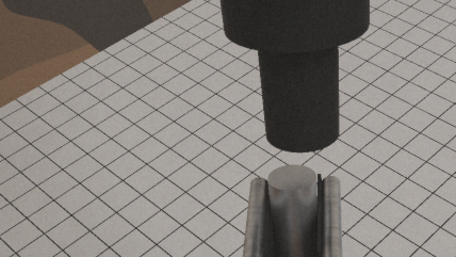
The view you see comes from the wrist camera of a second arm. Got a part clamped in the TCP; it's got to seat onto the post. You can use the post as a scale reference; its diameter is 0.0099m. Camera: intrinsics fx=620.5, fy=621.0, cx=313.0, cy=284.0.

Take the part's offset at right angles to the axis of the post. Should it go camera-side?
Yes.
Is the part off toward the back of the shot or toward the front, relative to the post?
Toward the back
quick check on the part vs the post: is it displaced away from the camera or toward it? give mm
away from the camera, 2.9 mm
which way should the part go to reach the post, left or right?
left
